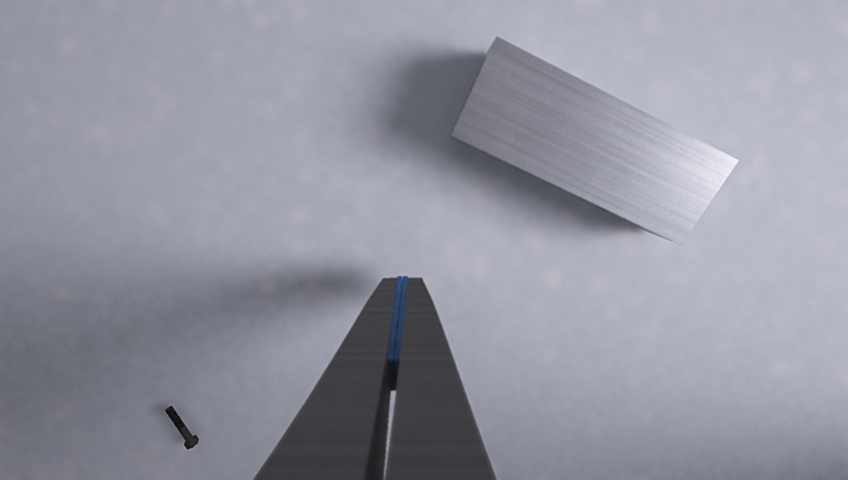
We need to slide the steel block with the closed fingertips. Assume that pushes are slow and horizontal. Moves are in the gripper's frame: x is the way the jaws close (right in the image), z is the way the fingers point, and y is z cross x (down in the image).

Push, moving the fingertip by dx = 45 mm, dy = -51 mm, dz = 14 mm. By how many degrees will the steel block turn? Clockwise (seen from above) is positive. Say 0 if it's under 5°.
23

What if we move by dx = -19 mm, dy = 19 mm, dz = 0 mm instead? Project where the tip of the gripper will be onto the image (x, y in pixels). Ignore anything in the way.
(356, 329)

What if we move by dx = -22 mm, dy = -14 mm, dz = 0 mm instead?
(338, 258)
